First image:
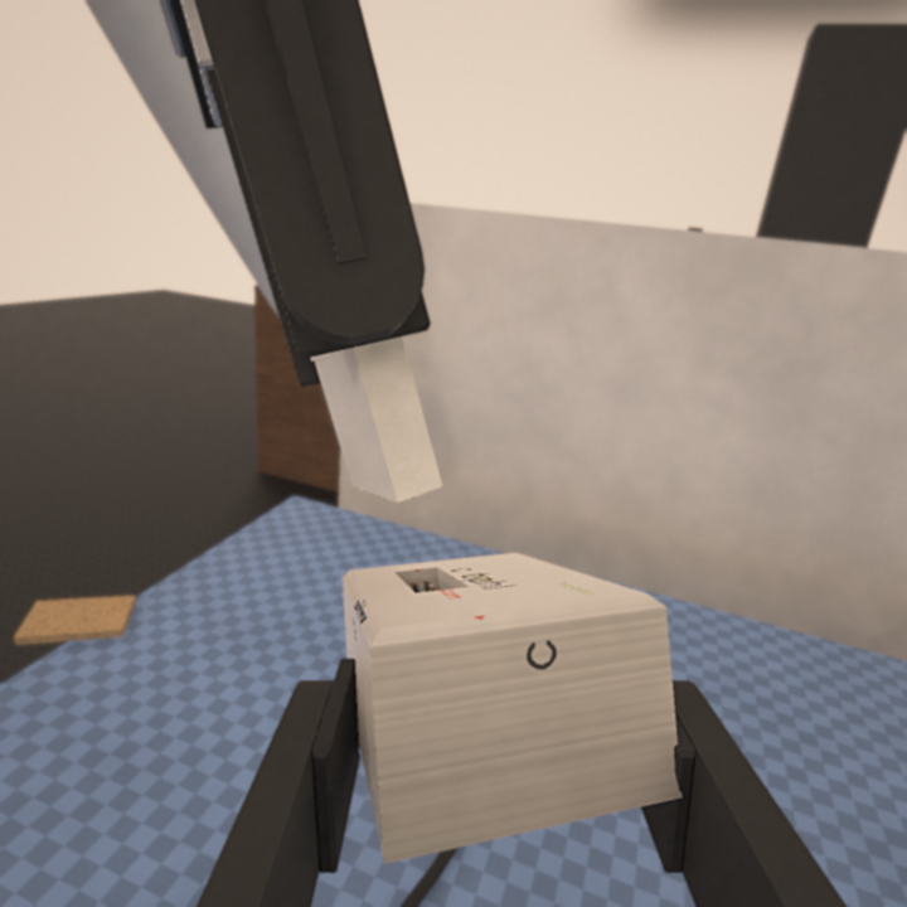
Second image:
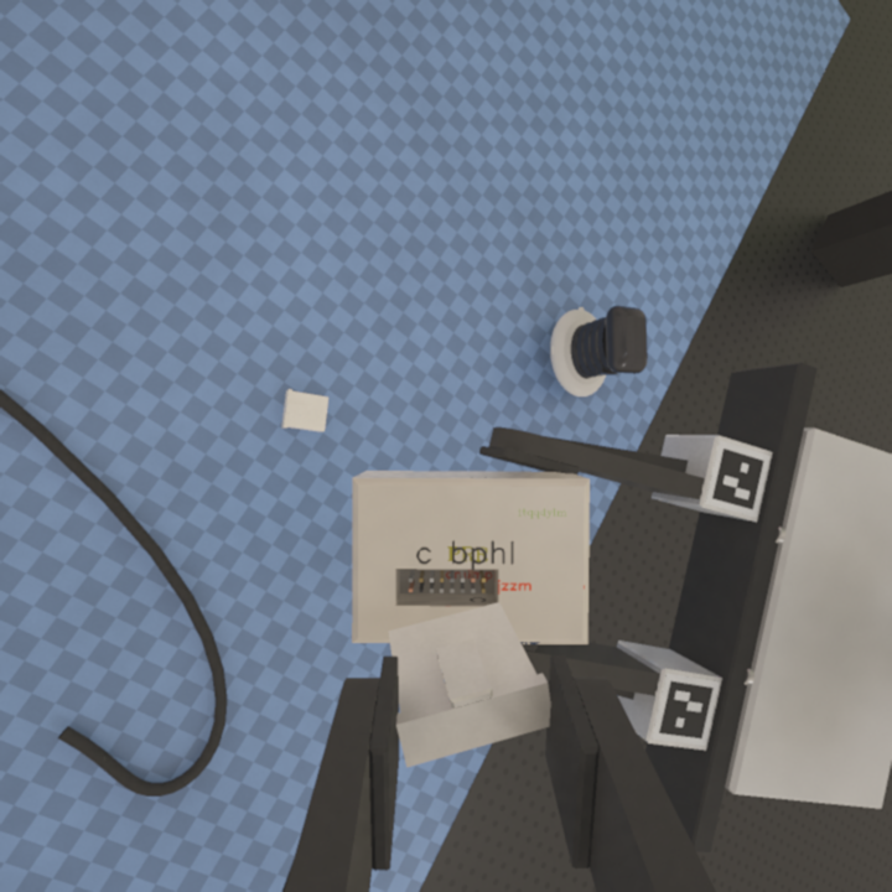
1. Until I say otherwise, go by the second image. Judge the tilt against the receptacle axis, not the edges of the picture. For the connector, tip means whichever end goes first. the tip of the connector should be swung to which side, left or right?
right
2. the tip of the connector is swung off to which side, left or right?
left
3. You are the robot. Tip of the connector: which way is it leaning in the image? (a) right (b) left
b
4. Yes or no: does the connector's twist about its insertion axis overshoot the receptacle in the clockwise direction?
No
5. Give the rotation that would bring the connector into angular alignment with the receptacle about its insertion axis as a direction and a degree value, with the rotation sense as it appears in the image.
clockwise 12 deg
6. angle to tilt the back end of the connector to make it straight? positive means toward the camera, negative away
+14°
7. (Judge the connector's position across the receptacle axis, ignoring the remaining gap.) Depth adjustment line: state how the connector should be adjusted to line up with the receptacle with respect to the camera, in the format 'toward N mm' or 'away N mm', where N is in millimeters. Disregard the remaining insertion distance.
toward 4.0 mm
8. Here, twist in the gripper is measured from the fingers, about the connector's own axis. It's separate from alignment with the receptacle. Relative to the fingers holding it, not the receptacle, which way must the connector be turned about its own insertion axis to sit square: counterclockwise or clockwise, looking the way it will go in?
Clockwise
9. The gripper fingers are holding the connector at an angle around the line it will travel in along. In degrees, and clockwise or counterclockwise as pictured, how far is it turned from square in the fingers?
11 degrees, counterclockwise
